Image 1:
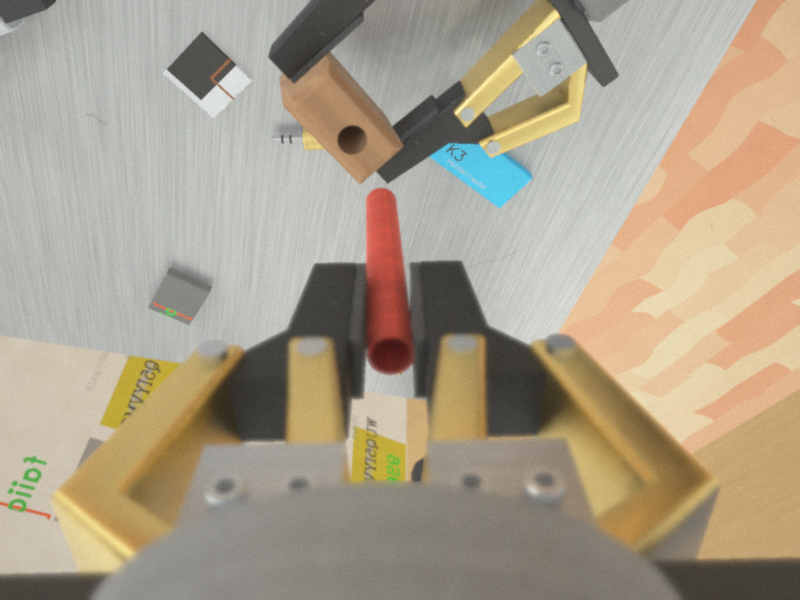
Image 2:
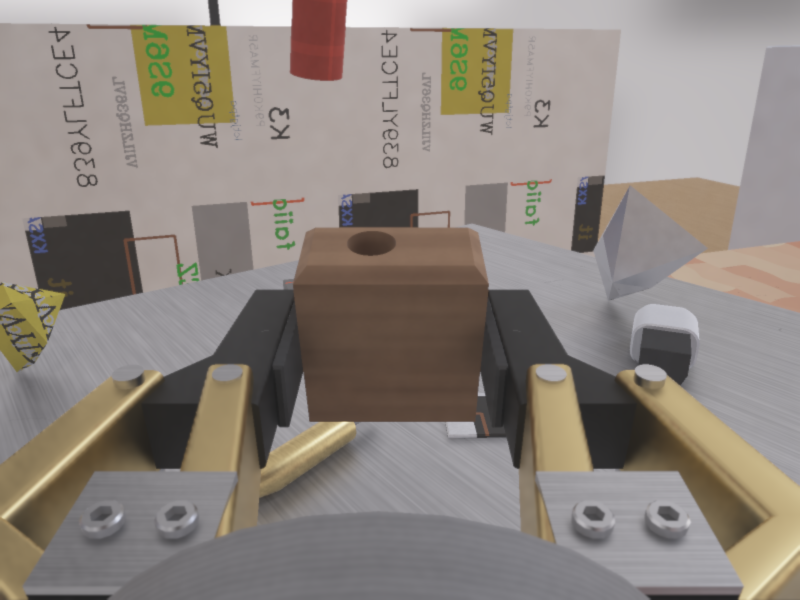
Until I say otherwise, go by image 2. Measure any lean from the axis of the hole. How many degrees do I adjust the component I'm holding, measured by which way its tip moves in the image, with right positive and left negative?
7°

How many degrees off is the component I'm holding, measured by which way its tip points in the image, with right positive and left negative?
-7°

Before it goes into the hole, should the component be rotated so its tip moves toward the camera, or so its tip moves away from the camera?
It should be rotated so its tip moves away from the camera.

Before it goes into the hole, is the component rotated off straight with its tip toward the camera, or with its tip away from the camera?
It's rotated with its tip toward the camera.

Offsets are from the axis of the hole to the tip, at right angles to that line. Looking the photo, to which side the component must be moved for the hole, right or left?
Right

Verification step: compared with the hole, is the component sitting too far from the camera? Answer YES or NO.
YES

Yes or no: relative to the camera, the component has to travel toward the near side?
Yes
